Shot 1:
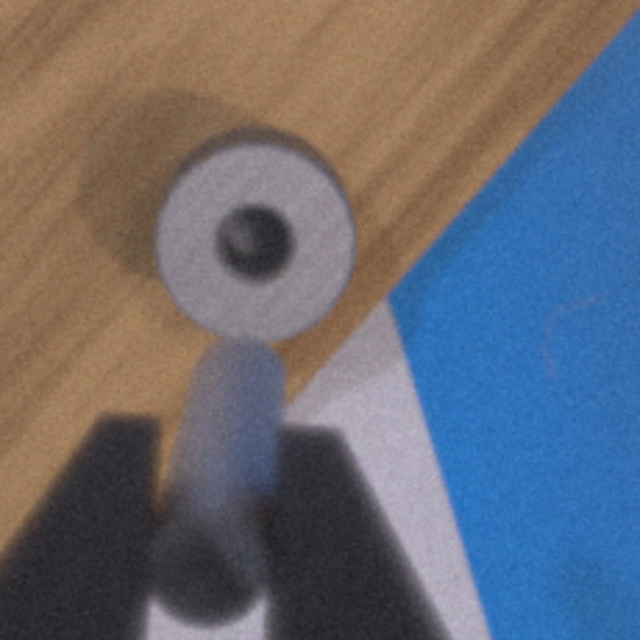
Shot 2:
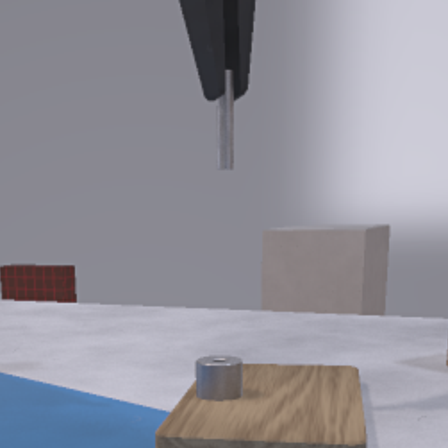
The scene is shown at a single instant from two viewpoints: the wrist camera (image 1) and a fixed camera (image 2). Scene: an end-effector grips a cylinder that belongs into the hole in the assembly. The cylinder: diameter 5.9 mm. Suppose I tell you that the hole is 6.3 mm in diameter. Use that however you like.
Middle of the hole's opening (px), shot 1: (255, 244)
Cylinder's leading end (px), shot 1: (239, 382)
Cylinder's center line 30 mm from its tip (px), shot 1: (210, 547)
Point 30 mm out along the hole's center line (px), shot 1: (255, 304)
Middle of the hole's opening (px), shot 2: (219, 359)
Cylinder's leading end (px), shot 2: (225, 169)
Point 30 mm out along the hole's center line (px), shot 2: (219, 282)
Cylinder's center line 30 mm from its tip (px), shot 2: (225, 80)
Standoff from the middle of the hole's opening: 70.7 mm
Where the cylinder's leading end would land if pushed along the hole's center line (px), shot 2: (225, 360)
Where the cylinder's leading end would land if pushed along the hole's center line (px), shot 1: (245, 213)
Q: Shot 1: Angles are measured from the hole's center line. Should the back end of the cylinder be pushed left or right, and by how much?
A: Right, 2°
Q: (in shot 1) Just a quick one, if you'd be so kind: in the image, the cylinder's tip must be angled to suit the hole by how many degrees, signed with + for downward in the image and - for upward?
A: +3°
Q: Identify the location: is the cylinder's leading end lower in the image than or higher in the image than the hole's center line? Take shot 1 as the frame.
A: Higher
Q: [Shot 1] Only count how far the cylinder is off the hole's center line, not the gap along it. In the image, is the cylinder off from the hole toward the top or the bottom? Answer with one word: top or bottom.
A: top
